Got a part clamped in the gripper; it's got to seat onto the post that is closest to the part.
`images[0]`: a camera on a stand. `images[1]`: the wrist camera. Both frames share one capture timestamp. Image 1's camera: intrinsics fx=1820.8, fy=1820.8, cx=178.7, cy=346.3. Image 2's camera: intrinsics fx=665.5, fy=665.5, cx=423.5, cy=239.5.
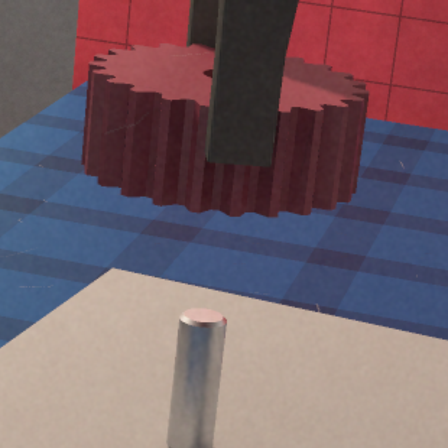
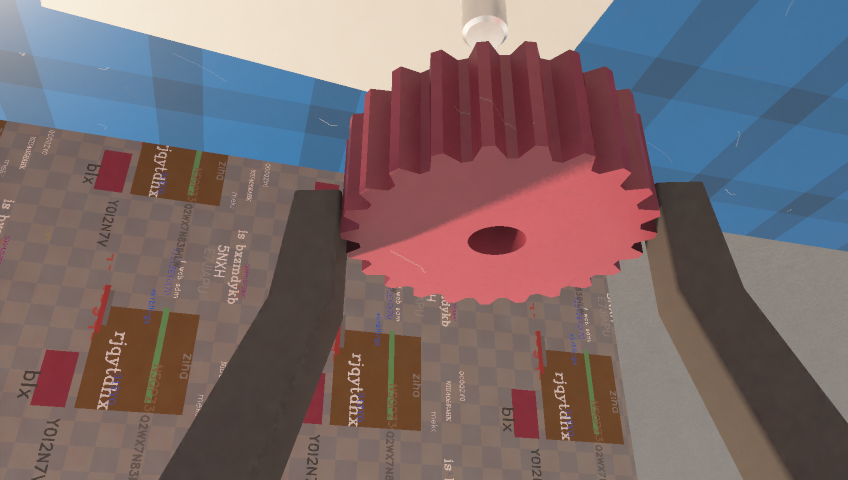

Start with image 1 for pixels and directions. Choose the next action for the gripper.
It's lined up and straight, so guide it straight on.
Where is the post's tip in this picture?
(203, 315)
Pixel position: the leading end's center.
(218, 175)
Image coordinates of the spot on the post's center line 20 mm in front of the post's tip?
(216, 200)
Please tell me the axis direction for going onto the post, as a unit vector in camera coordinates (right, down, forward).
[-0.10, 0.93, 0.36]
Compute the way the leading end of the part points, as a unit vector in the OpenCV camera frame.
[-0.09, 0.93, 0.36]
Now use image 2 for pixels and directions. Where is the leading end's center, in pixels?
(491, 148)
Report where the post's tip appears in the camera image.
(485, 36)
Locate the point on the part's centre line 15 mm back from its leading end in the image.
(496, 232)
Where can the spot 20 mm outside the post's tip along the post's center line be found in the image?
(491, 126)
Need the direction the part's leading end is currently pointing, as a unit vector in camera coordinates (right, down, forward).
[0.00, -0.87, 0.49]
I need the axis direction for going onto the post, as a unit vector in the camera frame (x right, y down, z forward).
[0.00, -0.87, 0.49]
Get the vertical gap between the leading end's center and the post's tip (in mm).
24.3 mm
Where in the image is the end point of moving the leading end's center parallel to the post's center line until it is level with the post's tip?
(484, 36)
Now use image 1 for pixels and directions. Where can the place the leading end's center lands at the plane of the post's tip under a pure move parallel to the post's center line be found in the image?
(203, 314)
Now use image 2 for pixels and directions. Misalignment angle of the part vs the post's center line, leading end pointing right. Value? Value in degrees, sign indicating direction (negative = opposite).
0
